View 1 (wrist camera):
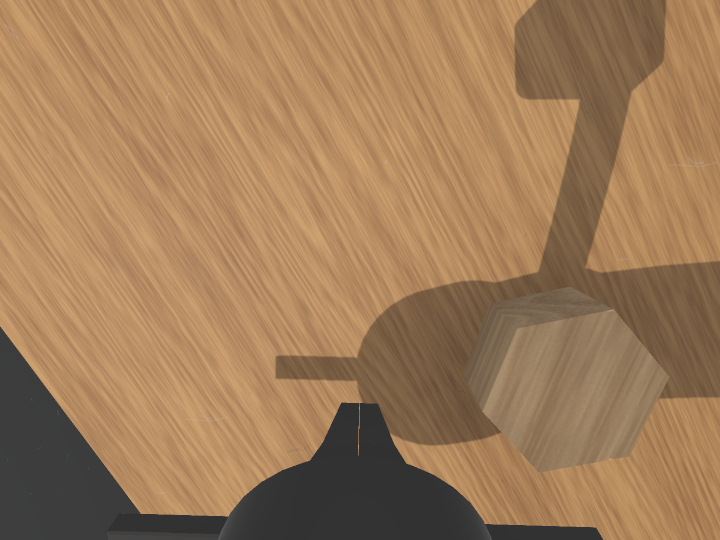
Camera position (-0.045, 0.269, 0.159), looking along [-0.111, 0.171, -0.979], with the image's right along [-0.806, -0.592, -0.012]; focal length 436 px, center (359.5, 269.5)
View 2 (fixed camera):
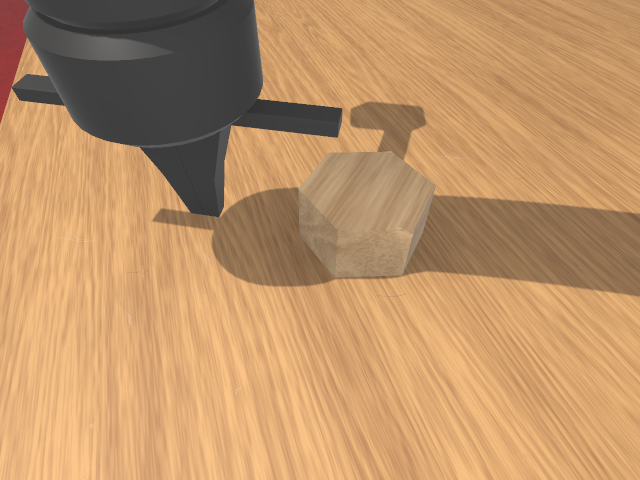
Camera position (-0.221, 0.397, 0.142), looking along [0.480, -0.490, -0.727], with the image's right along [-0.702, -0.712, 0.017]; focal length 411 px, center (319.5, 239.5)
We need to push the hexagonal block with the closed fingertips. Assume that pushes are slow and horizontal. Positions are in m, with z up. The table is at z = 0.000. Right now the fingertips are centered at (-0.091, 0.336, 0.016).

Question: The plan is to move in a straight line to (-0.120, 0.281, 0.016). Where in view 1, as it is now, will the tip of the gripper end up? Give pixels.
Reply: (520, 339)

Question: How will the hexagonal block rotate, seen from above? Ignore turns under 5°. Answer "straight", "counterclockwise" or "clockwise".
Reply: clockwise
